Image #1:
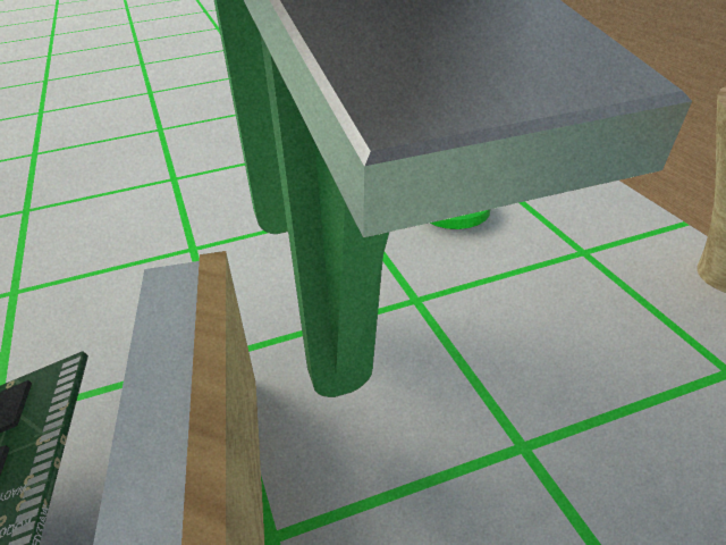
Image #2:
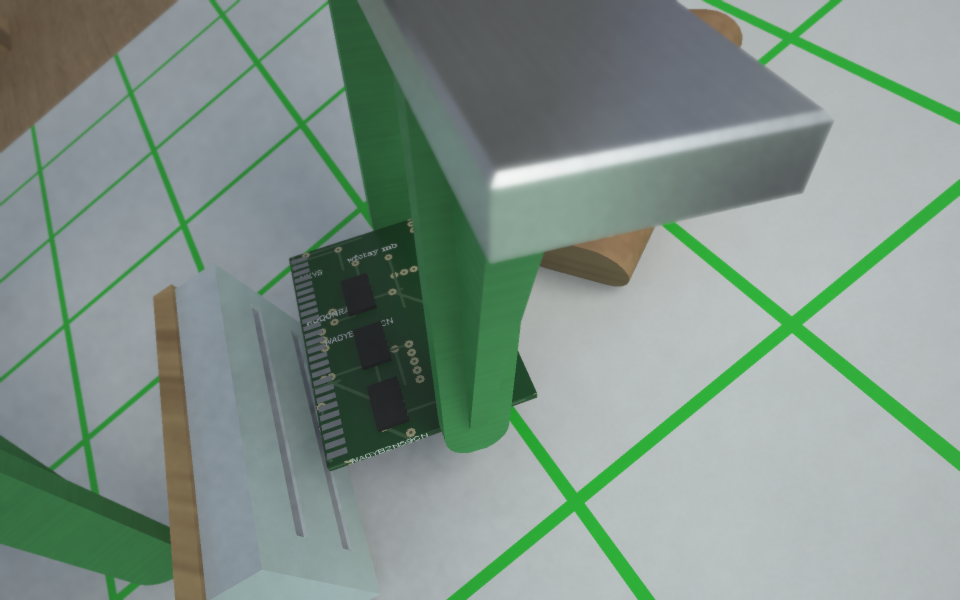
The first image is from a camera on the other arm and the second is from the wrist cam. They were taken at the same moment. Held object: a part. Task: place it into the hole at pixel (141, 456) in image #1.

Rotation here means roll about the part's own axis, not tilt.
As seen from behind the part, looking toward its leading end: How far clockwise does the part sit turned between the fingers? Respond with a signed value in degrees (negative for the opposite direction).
-2.3

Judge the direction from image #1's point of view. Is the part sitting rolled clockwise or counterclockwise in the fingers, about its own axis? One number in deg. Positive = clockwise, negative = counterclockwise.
2.3

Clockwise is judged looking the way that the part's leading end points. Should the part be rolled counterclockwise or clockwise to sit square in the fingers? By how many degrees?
clockwise, 2.3 deg

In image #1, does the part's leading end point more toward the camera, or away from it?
toward
